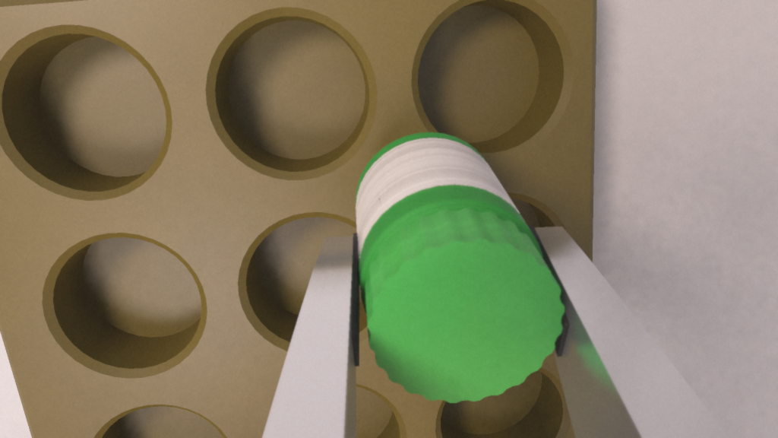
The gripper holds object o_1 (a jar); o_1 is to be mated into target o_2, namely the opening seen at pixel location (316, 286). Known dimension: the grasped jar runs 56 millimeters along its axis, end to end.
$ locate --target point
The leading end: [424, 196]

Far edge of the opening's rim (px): [330, 348]
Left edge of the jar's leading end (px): [364, 207]
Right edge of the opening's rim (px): [385, 273]
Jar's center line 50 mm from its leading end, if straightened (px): [468, 262]

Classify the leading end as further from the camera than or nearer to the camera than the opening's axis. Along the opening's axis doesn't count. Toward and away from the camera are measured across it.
Nearer

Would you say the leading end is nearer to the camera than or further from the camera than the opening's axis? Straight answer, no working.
Nearer
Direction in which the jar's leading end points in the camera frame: [-0.07, -0.44, 0.90]
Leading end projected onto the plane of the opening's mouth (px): [418, 187]

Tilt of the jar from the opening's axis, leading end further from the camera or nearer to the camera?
Nearer

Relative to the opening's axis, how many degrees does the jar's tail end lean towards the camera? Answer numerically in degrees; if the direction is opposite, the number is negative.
-10
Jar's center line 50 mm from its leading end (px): [459, 306]
